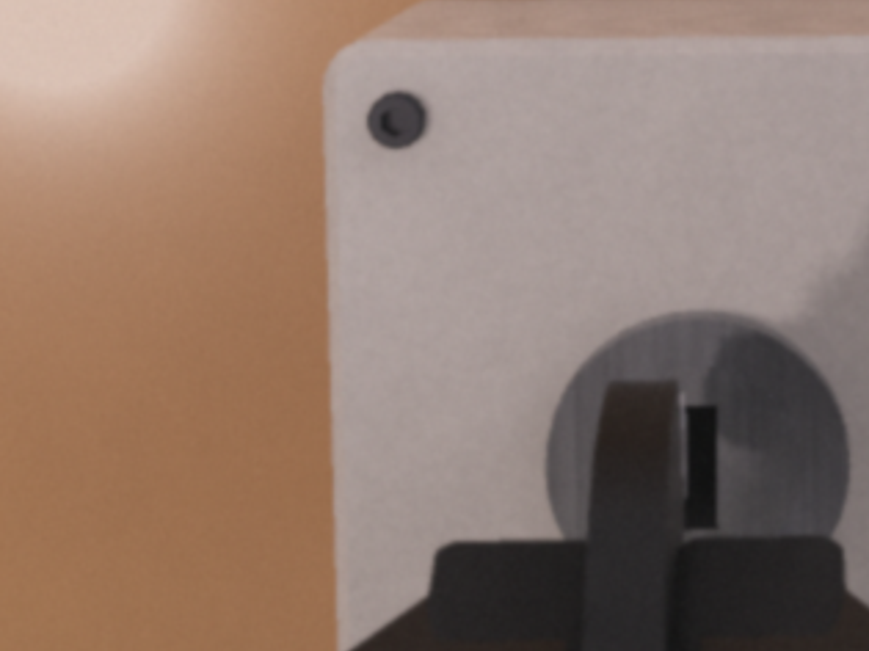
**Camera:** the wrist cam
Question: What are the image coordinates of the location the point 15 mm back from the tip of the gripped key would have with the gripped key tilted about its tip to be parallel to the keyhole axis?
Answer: (656, 532)
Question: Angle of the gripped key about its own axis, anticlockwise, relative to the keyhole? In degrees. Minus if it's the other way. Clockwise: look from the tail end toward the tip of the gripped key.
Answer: 0
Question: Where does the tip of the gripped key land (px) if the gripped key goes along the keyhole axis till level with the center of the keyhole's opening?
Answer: (671, 407)
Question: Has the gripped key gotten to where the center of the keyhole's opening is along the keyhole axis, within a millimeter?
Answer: no
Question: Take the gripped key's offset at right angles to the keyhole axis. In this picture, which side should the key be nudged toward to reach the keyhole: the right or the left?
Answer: It should be nudged toward the right.
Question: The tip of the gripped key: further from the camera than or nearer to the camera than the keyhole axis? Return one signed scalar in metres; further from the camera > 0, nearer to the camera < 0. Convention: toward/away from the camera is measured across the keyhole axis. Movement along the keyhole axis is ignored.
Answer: -0.004
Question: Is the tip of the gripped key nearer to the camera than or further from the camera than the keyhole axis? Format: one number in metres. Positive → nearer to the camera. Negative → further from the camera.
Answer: 0.004
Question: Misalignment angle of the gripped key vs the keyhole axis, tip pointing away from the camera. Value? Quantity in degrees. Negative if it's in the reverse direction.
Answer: 0
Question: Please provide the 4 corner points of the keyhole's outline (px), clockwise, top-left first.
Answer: (677, 405), (716, 405), (718, 529), (678, 530)
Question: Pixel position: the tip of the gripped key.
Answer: (666, 442)
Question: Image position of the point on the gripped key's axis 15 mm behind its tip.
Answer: (656, 532)
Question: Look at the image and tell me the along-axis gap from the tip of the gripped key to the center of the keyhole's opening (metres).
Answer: 0.007
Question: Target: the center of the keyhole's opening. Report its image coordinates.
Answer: (697, 468)
